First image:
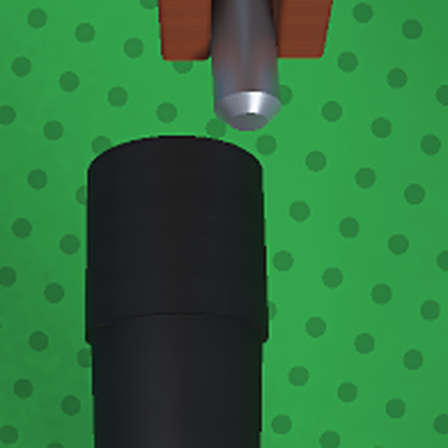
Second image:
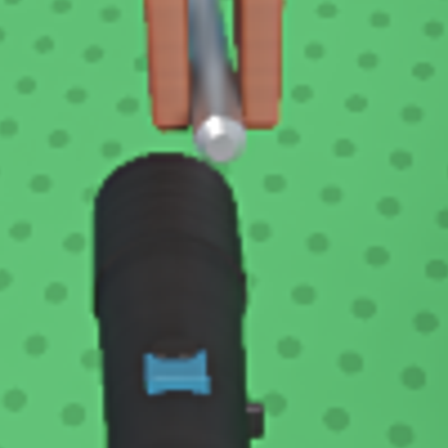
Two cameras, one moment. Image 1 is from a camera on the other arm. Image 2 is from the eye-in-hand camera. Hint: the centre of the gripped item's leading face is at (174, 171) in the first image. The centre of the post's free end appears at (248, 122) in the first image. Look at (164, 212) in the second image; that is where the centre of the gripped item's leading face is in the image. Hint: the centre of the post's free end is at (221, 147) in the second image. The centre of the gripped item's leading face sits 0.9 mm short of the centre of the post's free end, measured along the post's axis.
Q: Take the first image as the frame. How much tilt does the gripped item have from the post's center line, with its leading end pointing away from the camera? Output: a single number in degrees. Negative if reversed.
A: -3.3

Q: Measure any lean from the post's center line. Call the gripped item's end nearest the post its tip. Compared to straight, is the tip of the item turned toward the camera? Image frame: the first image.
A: Yes

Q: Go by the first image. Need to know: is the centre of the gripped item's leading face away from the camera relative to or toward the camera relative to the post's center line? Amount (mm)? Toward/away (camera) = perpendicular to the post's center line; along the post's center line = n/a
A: Away, 7 mm

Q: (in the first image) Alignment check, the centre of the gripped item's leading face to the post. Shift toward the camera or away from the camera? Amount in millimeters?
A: Toward, 7 mm

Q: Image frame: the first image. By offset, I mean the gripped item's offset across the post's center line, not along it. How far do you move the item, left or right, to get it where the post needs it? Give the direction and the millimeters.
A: 7 mm right

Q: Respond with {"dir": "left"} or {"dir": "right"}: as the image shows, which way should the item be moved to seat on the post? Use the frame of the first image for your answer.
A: {"dir": "right"}
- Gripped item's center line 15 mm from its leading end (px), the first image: (176, 327)
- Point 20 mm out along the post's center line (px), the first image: (261, 339)
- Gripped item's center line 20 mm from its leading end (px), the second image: (171, 323)
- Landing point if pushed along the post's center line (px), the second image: (164, 208)
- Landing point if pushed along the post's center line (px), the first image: (174, 163)
